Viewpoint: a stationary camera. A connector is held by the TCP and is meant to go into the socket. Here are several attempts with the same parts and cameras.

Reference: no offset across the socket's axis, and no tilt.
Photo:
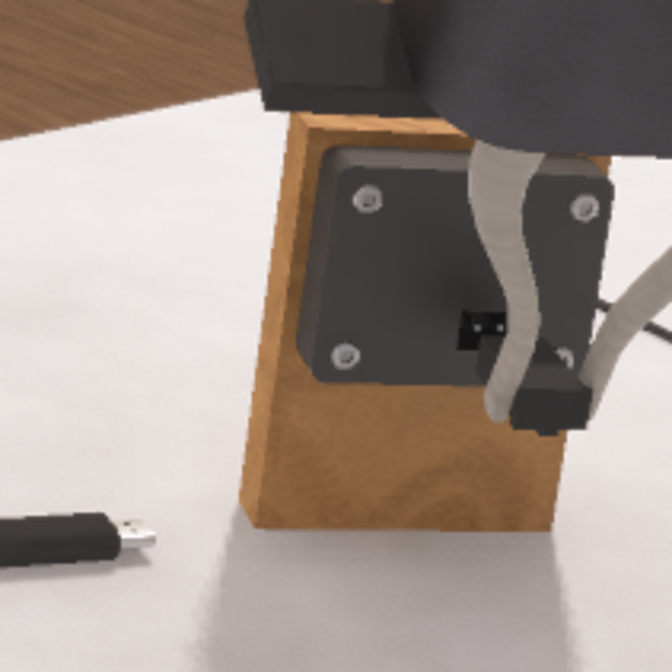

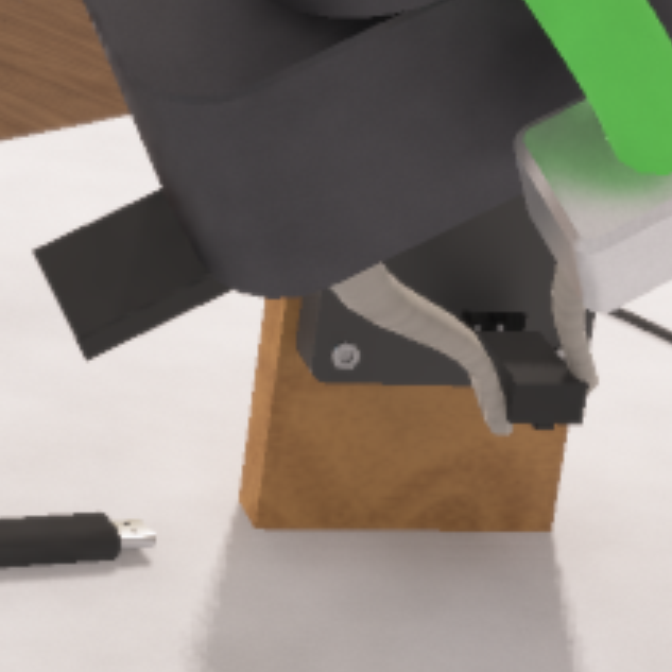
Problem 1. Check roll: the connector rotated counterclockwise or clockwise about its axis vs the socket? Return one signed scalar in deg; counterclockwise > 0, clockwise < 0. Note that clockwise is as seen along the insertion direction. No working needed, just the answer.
0

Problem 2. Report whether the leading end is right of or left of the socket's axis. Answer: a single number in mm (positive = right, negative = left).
0.0

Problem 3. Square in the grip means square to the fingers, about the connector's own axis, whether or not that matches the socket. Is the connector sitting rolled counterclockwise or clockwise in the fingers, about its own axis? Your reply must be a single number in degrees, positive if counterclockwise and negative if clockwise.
-30

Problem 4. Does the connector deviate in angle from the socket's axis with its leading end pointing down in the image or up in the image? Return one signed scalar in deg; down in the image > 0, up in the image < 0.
0

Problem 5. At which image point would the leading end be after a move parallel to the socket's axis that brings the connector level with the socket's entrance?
[491, 331]

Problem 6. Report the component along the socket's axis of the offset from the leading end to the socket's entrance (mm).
7.9 mm

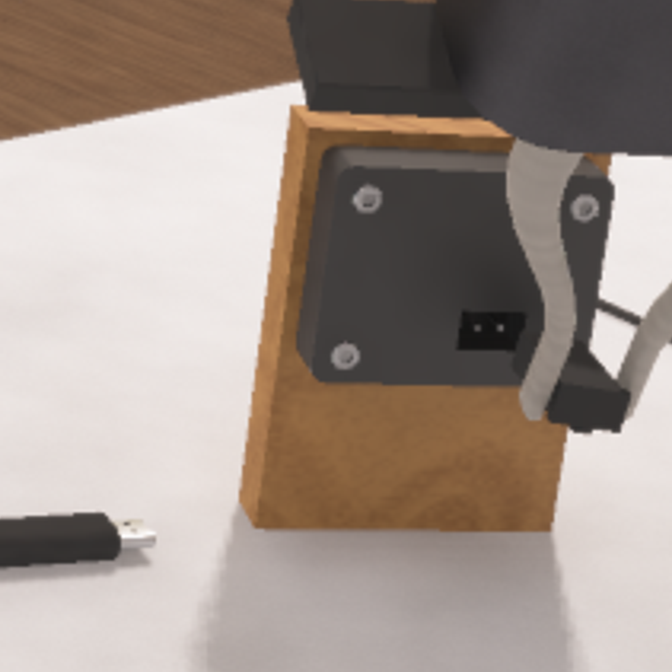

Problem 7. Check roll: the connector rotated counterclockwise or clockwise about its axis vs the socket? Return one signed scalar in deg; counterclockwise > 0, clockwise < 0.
-8

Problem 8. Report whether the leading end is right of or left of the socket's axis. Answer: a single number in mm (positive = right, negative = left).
6.9

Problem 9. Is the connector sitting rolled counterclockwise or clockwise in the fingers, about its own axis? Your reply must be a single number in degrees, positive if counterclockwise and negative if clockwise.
-8

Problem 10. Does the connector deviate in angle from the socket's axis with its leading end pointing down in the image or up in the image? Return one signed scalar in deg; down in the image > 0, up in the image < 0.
0

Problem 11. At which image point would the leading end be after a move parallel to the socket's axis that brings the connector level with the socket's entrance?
[529, 332]

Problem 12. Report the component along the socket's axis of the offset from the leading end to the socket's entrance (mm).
9.3 mm

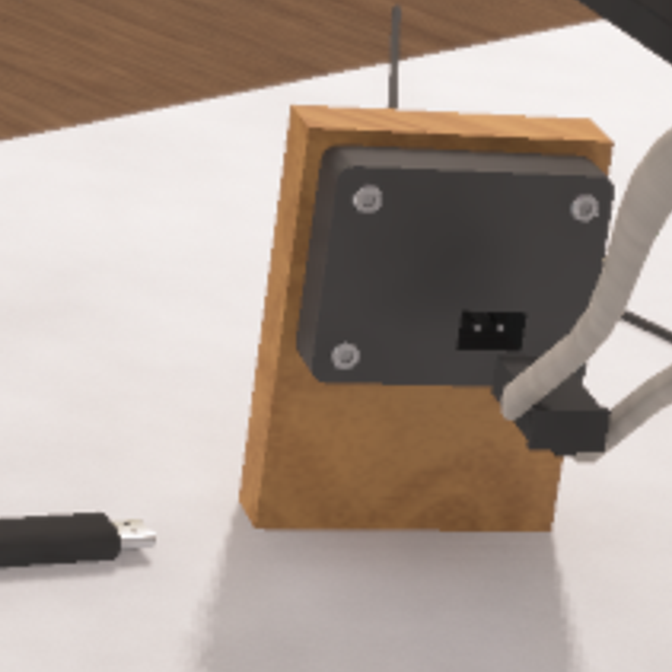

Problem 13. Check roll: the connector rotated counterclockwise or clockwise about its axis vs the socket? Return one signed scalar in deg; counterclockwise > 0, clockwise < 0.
0

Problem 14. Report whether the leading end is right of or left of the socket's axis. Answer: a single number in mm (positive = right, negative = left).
0.0

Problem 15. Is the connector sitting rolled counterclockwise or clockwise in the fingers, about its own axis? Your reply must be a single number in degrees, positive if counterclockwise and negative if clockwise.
29

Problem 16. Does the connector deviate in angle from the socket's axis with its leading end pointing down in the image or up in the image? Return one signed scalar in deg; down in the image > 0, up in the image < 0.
0

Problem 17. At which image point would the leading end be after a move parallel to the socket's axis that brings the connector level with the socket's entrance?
[491, 331]

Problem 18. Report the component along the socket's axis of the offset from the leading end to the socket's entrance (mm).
19.5 mm

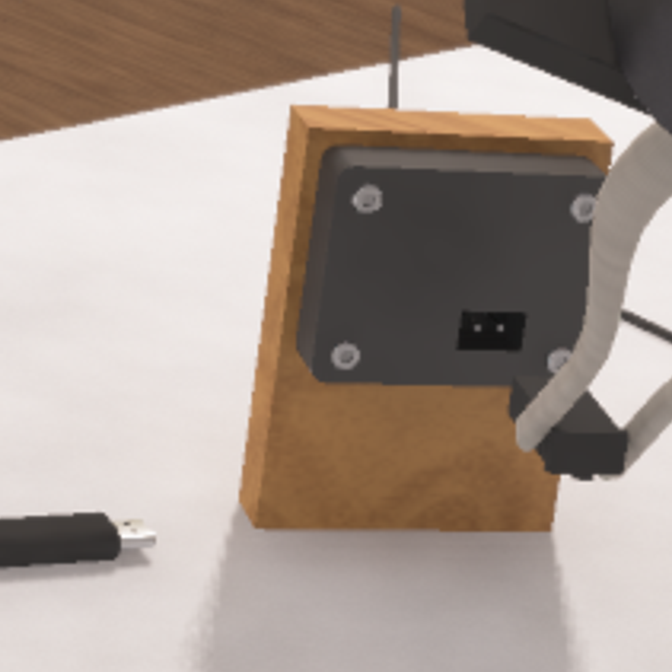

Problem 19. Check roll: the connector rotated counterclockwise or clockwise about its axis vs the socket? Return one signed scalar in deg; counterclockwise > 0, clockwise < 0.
0

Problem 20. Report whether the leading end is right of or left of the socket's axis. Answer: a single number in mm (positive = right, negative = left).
0.1

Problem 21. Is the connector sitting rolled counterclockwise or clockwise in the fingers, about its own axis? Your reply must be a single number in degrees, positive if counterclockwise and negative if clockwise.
19

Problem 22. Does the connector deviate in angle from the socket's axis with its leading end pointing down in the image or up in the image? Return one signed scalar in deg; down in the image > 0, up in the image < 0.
0

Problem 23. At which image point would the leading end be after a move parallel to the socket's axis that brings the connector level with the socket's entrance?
[492, 331]

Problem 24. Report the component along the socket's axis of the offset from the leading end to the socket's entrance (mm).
28.6 mm

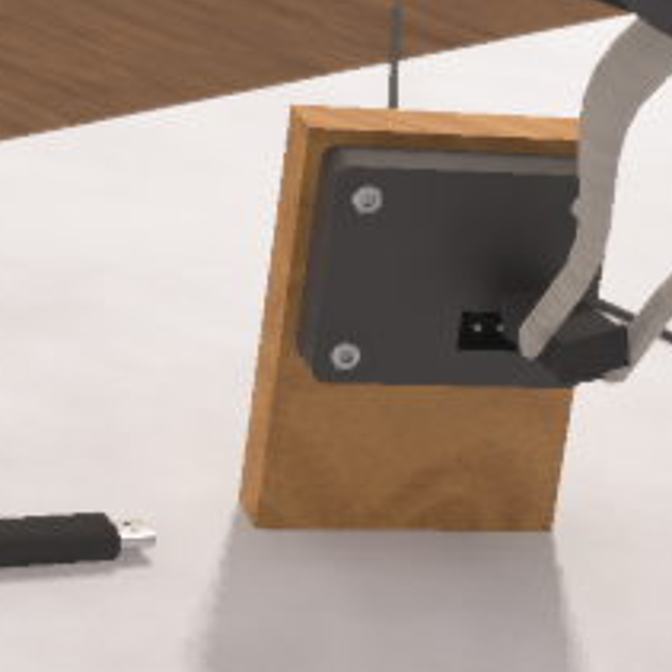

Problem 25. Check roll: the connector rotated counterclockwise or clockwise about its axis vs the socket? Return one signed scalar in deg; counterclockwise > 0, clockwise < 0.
13

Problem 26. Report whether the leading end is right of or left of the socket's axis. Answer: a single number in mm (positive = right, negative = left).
6.0

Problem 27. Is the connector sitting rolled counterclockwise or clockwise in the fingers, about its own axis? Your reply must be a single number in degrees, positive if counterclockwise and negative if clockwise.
30

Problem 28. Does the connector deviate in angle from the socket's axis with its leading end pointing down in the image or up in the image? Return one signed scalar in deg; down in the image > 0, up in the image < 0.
2

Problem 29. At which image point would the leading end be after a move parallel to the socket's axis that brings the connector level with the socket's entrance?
[524, 302]

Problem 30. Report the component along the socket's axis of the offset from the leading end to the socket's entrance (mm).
3.1 mm
